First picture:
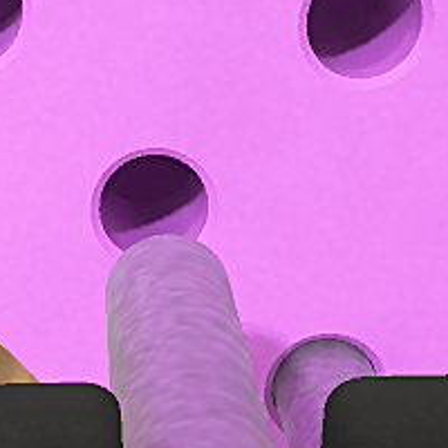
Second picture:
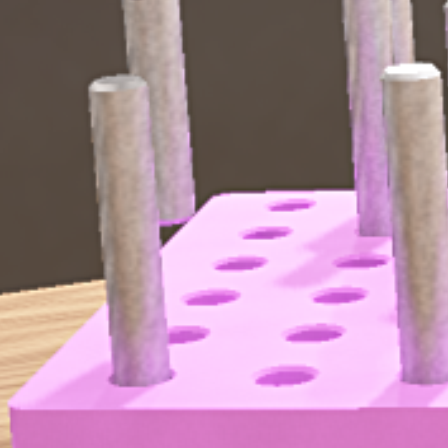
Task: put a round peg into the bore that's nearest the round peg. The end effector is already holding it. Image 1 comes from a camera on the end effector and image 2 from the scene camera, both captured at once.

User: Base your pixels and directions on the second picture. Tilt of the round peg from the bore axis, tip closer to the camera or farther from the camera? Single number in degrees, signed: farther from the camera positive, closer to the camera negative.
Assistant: 0
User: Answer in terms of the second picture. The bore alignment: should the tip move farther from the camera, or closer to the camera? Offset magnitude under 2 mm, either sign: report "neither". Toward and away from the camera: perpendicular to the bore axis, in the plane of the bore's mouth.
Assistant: neither
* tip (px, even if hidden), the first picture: [166, 289]
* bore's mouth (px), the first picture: [154, 210]
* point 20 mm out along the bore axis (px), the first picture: [168, 295]
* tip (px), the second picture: [168, 219]
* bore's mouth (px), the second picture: [178, 334]
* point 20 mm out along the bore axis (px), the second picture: [168, 211]
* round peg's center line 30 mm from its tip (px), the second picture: [153, 32]
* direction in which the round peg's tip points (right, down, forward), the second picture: [0.08, 0.99, 0.11]
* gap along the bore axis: 19 mm
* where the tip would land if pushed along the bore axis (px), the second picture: [178, 334]
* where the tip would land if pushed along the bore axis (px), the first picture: [153, 210]
